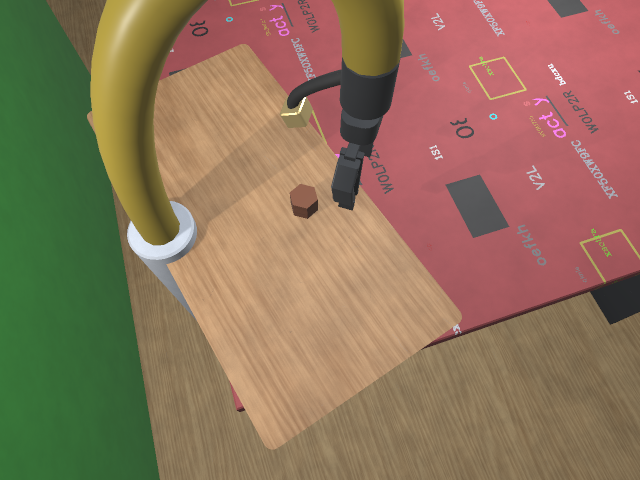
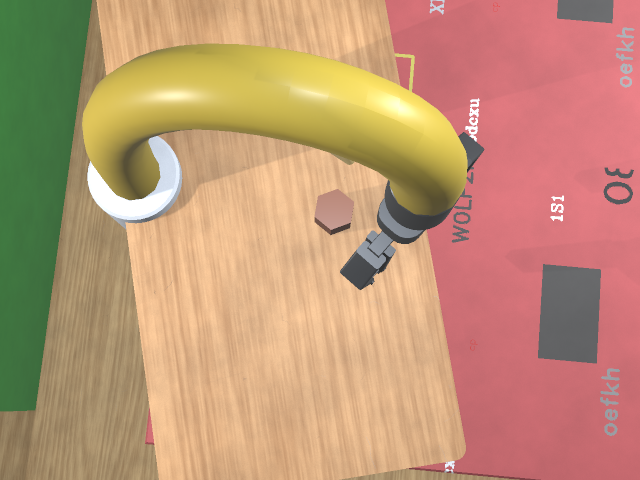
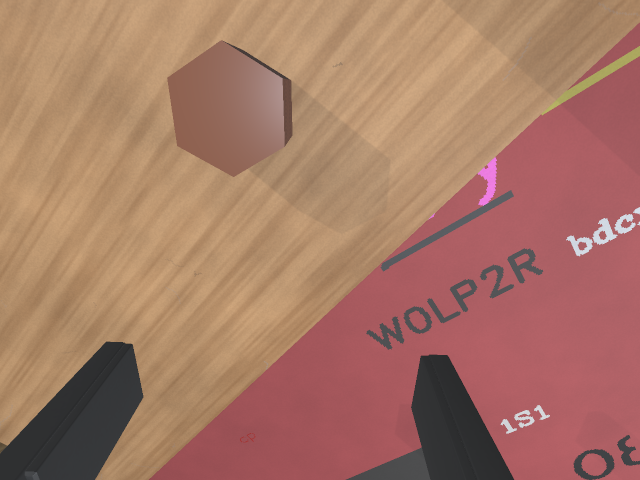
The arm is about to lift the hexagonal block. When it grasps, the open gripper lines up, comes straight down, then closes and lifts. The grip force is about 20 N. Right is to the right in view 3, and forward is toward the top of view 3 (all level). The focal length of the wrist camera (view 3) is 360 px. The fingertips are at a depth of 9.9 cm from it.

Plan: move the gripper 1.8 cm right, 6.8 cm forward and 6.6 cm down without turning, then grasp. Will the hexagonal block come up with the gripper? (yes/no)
no

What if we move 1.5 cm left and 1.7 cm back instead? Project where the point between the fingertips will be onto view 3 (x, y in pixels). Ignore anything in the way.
(228, 420)
